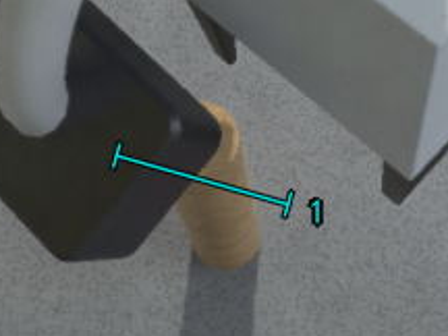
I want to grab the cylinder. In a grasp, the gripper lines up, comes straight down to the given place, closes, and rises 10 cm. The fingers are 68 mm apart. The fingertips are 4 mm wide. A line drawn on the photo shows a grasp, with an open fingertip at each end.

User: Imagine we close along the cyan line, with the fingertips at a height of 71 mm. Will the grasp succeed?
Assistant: Yes.
